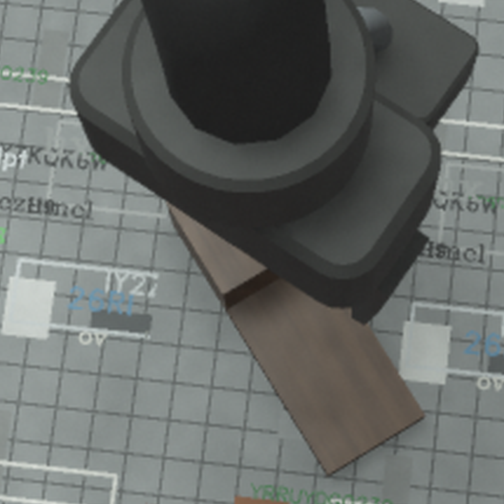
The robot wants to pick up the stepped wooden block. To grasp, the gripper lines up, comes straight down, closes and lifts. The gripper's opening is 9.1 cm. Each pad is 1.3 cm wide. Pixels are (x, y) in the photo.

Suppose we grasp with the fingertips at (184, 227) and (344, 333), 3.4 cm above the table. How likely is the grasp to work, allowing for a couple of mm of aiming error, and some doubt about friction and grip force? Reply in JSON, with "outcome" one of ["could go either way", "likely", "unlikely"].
{"outcome": "unlikely"}
